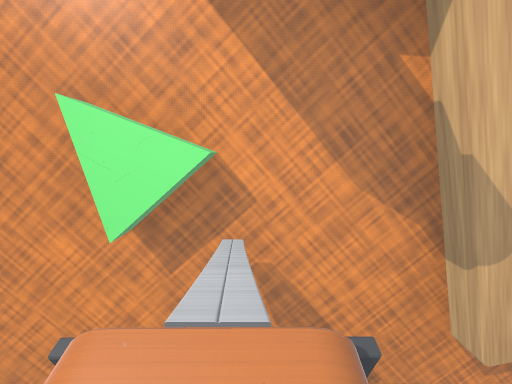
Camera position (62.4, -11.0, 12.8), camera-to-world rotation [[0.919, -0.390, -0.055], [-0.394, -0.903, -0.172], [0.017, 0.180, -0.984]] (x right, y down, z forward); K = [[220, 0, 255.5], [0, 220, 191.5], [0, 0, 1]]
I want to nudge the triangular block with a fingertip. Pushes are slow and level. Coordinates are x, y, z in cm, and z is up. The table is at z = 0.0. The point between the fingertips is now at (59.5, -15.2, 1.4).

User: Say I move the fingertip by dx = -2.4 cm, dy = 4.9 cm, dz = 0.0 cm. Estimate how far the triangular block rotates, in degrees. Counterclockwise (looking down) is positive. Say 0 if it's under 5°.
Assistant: 0

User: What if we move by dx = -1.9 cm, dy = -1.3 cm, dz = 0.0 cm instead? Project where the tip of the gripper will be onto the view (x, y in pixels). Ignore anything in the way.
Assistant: (212, 275)

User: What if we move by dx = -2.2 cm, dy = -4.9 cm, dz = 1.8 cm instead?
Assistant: (230, 356)
